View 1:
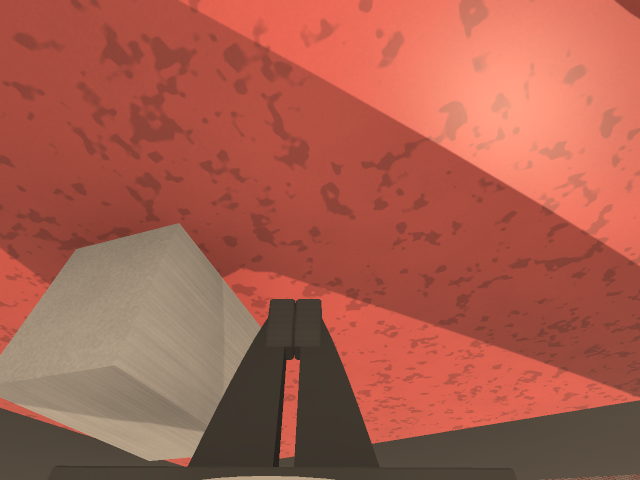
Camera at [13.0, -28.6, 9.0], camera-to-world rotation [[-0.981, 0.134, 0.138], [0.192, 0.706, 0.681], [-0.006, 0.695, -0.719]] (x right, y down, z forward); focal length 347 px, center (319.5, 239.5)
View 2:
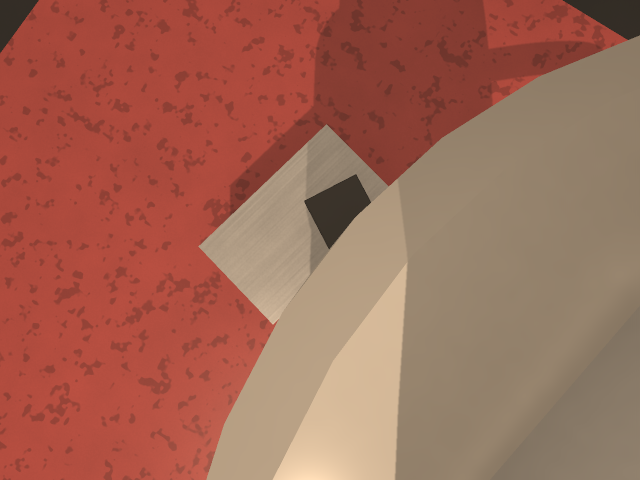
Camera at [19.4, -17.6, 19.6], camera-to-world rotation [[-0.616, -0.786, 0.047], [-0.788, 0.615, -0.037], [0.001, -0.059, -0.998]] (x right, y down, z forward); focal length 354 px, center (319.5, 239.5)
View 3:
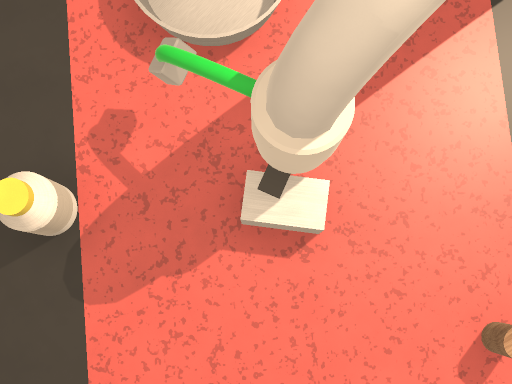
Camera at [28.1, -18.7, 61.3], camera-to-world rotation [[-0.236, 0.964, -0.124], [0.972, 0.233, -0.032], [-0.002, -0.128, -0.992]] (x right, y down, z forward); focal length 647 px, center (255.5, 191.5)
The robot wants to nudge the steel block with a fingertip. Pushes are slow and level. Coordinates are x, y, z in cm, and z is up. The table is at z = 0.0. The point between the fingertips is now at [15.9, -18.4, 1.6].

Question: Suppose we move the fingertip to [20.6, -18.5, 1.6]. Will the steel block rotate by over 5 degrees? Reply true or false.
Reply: true

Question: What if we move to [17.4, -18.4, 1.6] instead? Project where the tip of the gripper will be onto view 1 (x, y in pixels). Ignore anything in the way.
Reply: [258, 310]
